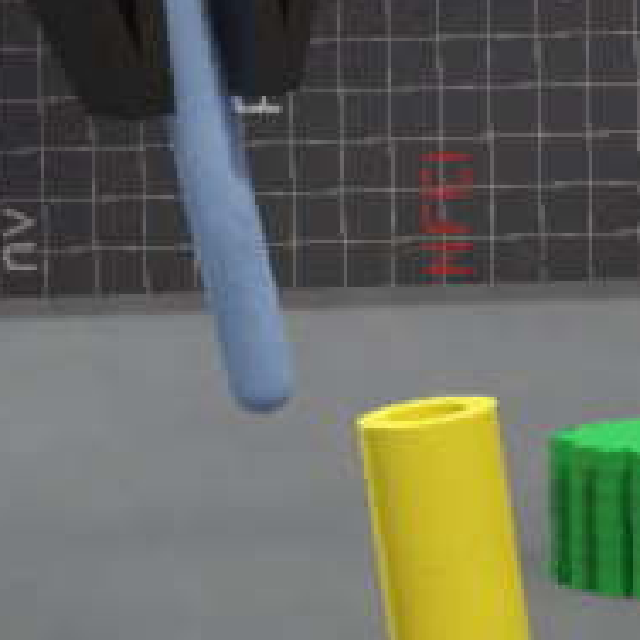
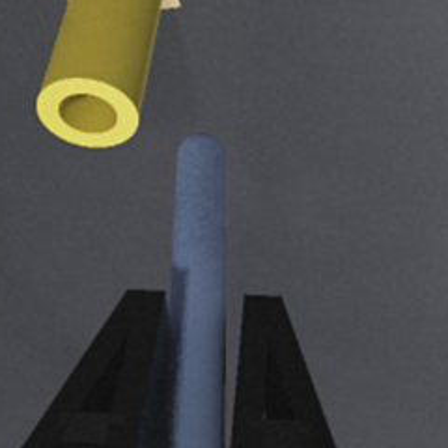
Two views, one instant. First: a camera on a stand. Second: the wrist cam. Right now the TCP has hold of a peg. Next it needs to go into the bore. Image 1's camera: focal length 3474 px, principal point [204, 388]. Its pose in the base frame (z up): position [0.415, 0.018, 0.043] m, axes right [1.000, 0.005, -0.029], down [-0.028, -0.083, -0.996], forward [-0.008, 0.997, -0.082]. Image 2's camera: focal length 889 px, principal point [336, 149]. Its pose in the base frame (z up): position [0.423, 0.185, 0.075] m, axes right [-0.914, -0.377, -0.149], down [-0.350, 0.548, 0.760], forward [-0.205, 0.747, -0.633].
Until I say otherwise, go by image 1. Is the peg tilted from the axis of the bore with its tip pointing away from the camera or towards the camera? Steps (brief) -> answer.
If it were straight, the peg would be seen about 80° from end-on
It's seen about 79° from end-on
Its tail end leans 80 - 79 = 1° towards the camera, so its tip points away from the camera
Answer: away
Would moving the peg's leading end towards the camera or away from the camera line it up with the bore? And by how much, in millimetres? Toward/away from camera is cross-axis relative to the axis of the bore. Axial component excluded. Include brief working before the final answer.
Image 1: tip at [268, 411], bore at [426, 412]
Image 2: tip at [202, 139], bore at [88, 114]
Let g be the gap along the axis, d the offset away from image 1's camera, and s the offset to the right in image 1
s ≈ -10.6 mm
In image 1 it looks 1.6 mm out along the axis: 0.98 g + 0.18 d = 1.6
In image 2 it looks -0.3 mm out along the axis: 0.75 g + 0.66 d - 0.03 s = -0.3
Solving: g = 2.3 mm, d = -3.5 mm
Answer: away, 3.5 mm
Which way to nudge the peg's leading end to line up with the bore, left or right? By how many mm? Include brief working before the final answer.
Tip at [268, 411], bore at [426, 412]
Gap along the axis ≈ 2.3 mm
Pushed straight in, it lands at [274, 444]
Its miss has a component of 155.7 px left
Scale that way ≈ 14.64 px/mm
Offset = 155.7 / 14.64 = 10.6 mm
Answer: right, 10.6 mm
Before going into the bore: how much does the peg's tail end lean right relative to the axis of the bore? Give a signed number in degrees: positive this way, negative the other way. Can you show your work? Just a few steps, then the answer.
Tip at [268, 411]
20 mm back along its center line: [201, 123]
If it were straight, that would be at [223, 118]
The difference has a component of 21.7 px left
At about 14.96 px/mm, that's 21.7 / 14.96 = 1.5 mm
Its tail end leans asin(1.5 / 20) = 4° that way, so its tip points right
Answer: -4
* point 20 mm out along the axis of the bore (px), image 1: [383, 123]
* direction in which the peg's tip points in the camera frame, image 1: [0.23, 0.96, 0.18]
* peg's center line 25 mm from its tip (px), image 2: [195, 381]
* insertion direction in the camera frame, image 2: [0.00, -0.75, 0.66]
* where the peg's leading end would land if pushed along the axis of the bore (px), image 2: [204, 121]
